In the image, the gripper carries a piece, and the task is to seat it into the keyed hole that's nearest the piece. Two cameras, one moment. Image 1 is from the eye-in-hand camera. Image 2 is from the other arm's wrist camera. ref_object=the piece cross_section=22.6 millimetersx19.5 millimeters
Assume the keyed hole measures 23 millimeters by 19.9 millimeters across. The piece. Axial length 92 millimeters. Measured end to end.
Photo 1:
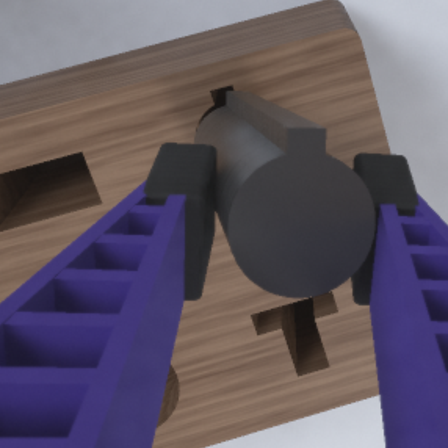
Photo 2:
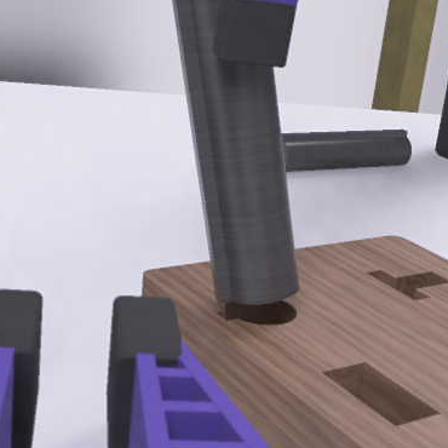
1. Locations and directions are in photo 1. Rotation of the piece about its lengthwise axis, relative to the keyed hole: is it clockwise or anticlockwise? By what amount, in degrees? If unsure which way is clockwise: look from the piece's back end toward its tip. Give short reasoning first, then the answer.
Across its tip, its midline runs from [193, 144] to [277, 146]
Matched to the keyed hole, that would run from [195, 158] to [275, 133]
So it's rolled about 19° clockwise
=> clockwise, 19°

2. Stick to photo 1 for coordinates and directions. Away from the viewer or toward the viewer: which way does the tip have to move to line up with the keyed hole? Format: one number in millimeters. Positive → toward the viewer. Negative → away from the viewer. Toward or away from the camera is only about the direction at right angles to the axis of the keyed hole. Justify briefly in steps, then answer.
Photo 1: tip at [236, 145], keyed hole at [237, 138]
Photo 2: tip at [263, 291], keyed hole at [260, 309]
Let g be the gap along the axis, d the offset away from photo 1's camera, and s the offset to the right in photo 1
s ≈ -0.1 mm
In photo 1 it looks 1.7 mm out along the axis: 0.31 g + 0.95 d = 1.7
In photo 2 it looks 4.9 mm out along the axis: 0.91 g + 0.1 d + 0.39 s = 4.9
Solving: g = 5.4 mm, d = 0.0 mm
=> 0.0

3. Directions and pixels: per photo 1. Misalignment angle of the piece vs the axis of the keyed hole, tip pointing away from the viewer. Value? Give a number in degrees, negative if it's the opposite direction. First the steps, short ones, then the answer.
Tip at [236, 145]
50 mm back along its center line: [263, 177]
If it were straight, that would be at [225, 234]
The difference has a component of 56.9 px toward the viewer
At about 5.19 px/mm, that's 56.9 / 5.19 = 11.0 mm
Its back end leans asin(11.0 / 50) = 13° that way, so its tip points away from the viewer
=> +13
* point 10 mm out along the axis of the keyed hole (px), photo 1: [235, 151]
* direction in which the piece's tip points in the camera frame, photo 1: [-0.29, -0.10, 0.95]
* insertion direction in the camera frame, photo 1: [-0.16, -0.31, 0.94]
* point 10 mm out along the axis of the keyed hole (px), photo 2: [265, 275]
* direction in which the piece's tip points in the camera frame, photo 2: [0.14, 0.94, 0.31]
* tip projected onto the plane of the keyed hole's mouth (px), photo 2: [261, 309]
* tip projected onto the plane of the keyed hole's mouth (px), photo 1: [236, 138]

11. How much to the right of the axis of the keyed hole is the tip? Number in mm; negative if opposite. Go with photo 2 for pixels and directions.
+0.1

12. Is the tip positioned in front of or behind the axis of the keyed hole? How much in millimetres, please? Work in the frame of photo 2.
in front, 0.1 mm
